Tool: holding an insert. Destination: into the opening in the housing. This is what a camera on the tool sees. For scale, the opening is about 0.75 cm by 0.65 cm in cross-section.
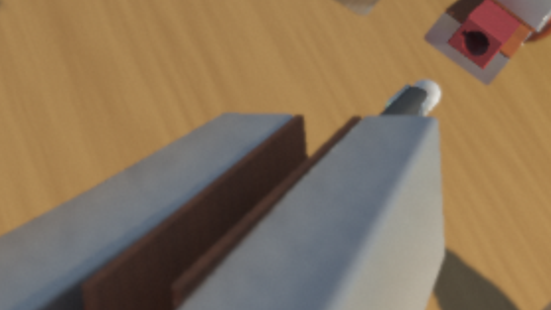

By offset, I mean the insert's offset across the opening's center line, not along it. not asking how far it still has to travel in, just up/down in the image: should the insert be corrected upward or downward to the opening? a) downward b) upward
b
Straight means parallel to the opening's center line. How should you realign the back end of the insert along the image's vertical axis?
Tilt it down
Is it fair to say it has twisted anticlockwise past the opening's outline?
Yes
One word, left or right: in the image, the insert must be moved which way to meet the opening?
right
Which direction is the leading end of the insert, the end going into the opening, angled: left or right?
left
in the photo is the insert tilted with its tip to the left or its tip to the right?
left
